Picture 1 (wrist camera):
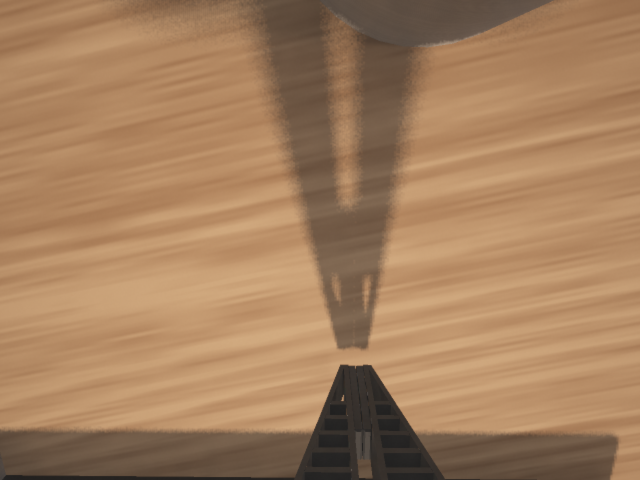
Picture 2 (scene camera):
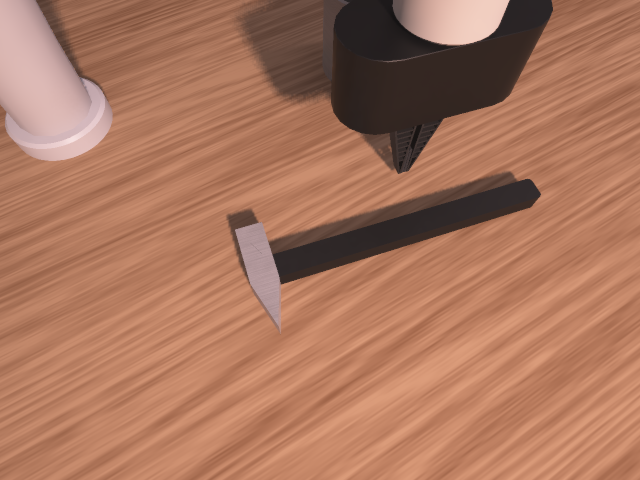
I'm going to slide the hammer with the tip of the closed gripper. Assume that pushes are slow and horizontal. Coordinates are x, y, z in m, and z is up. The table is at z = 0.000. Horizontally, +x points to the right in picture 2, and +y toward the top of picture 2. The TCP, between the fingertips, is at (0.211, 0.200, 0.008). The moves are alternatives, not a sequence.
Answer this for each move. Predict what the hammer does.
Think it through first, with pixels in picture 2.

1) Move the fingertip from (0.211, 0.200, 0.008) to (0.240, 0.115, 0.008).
Center of mass: (285, 262)
Path: (401, 168) to (445, 254)
Looking along the push, its line passes 0.125 m left of the center of mass.
Pushing on the left turns it clockwise.
Answer: It slides, and turns clockwise by about 20° (seen from above).

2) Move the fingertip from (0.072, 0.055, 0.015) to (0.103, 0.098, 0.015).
Center of mass: (285, 262)
Path: (227, 324) to (274, 270)
Looking along the push, its line passes 0.001 m left of the center of mass.
That leaves almost no lever to turn it.
Answer: It slides along with almost no turn.

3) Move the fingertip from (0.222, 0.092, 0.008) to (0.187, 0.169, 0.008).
Center of mass: (285, 262)
Path: (426, 281) to (376, 197)
Looking along the push, its line passes 0.095 m right of the center of mass.
Pushing on the right turns it counterclockwise.
Answer: It slides, and turns counterclockwise by about 30° (seen from above).

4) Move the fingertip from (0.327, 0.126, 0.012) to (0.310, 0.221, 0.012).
Center of mass: (285, 262)
Path: (552, 240) to (508, 148)
Looking along the push, its line passes 0.216 m right of the center of mass.
Pushing on the right turns it counterclockwise.
Answer: It slides, and turns counterclockwise by about 15° (seen from above).

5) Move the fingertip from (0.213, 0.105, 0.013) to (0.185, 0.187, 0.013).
Center of mass: (285, 262)
Path: (415, 263) to (373, 177)
Looking along the push, its line passes 0.096 m right of the center of mass.
Pushing on the right turns it counterclockwise.
Answer: It slides, and turns counterclockwise by about 35° (seen from above).

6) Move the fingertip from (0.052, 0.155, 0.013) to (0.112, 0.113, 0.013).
Center of mass: (285, 262)
Path: (215, 208) to (286, 254)
Looking along the push, its line passes 0.006 m left of the center of mass.
The fingertip meets that side 37° from head-on, so it slides along it, and the force ends up near the center of mass.
Answer: It slides along with almost no turn.

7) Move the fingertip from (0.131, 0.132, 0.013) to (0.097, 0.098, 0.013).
Center of mass: (285, 262)
Path: (310, 233) to (266, 272)
Looking along the push, its line passes 0.004 m right of the center of mass.
That leaves almost no lever to turn it.
Answer: It slides along with almost no turn.

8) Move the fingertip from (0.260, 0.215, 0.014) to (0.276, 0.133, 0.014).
Center of mass: (285, 262)
Path: (455, 151) to (488, 231)
Looking along the push, its line passes 0.167 m left of the center of mass.
Pushing on the left turns it clockwise.
Answer: It slides, and turns clockwise by about 15° (seen from above).
